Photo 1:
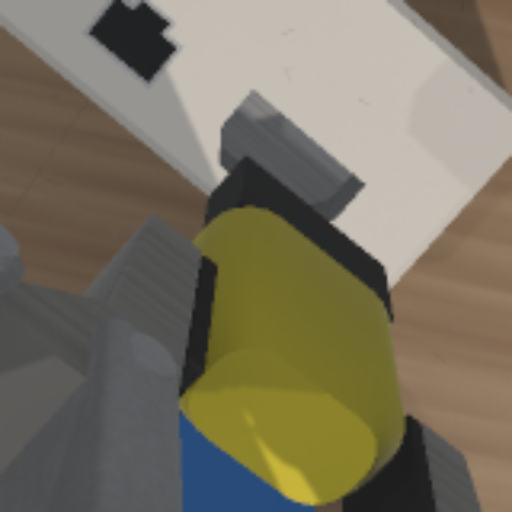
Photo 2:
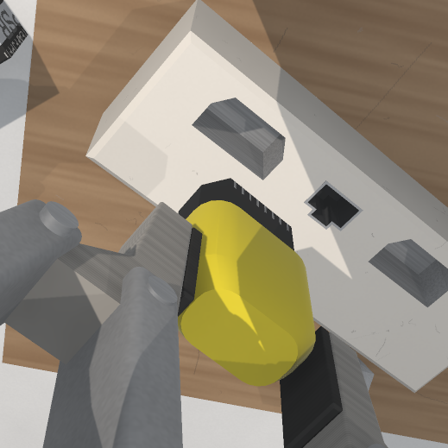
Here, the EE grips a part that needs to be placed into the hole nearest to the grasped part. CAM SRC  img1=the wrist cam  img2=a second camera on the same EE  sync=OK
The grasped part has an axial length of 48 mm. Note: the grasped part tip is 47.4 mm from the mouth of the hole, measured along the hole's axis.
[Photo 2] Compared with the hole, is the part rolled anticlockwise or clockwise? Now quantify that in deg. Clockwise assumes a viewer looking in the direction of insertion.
0°
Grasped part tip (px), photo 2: (241, 223)
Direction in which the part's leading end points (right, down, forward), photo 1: [0.00, -0.40, 0.92]
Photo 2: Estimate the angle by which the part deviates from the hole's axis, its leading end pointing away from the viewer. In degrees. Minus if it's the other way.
+8
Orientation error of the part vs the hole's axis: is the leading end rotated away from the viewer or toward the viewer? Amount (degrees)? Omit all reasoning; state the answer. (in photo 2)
8° away
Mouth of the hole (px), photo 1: (284, 167)
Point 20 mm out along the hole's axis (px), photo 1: (285, 191)
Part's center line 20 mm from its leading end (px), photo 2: (241, 263)
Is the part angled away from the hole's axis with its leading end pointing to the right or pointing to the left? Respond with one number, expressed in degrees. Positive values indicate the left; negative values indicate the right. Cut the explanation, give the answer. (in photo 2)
+1
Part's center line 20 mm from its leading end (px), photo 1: (284, 308)
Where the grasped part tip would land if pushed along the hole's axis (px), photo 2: (245, 130)
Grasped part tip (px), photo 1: (285, 245)
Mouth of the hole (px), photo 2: (244, 135)
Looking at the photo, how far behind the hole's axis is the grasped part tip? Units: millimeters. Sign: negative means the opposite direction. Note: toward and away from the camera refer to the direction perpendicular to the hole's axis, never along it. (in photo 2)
-1.6
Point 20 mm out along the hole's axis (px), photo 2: (242, 171)
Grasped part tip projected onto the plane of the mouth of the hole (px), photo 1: (281, 177)
